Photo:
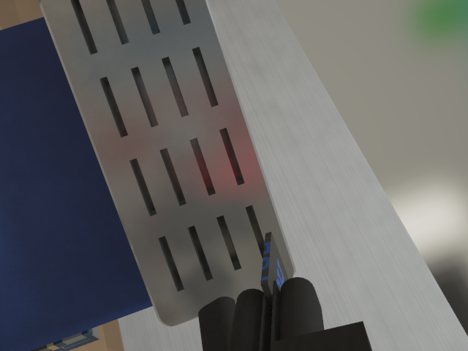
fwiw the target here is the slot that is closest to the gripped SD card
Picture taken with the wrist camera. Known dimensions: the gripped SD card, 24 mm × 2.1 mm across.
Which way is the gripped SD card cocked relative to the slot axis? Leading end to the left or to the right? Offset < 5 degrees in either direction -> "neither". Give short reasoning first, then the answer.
Leading end at (279, 262)
10 mm back along its center line: (279, 278)
If it were straight, that would be at (286, 271)
The difference has a component of 6.6 px to the left
At about 3.06 px/mm, that's 6.6 / 3.06 = 2.2 mm
Its rear end leans asin(2.2 / 10) = 13° that way, so its leading end points to the right
Answer: Right
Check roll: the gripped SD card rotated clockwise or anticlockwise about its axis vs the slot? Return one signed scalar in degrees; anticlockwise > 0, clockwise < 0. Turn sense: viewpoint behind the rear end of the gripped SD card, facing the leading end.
1
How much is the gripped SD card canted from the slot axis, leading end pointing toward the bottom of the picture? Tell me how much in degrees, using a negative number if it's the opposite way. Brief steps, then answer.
Leading end at (279, 262)
10 mm back along its center line: (279, 278)
If it were straight, that would be at (286, 271)
The difference has a component of 6.5 px toward the bottom of the picture
At about 3.03 px/mm, that's 6.5 / 3.03 = 2.1 mm
Its rear end leans asin(2.1 / 10) = 12° that way, so its leading end points toward the top of the picture
Answer: -12
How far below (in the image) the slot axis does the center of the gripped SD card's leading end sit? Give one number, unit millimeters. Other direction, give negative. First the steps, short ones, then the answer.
Leading end at (279, 262), slot at (257, 232)
Gap along the axis ≈ 42.1 mm
Pushed straight in, it lands at (259, 234)
Its miss has a component of 1.8 px toward the bottom of the picture
Scale that way ≈ 2.25 px/mm
Offset = 1.8 / 2.25 = 0.8 mm
Answer: 0.8
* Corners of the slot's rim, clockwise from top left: (245, 207), (252, 204), (269, 257), (263, 260)
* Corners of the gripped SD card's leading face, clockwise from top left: (265, 233), (271, 231), (293, 291), (287, 292)
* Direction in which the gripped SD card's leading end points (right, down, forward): [0.11, -0.31, 0.94]
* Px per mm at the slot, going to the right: 2.3
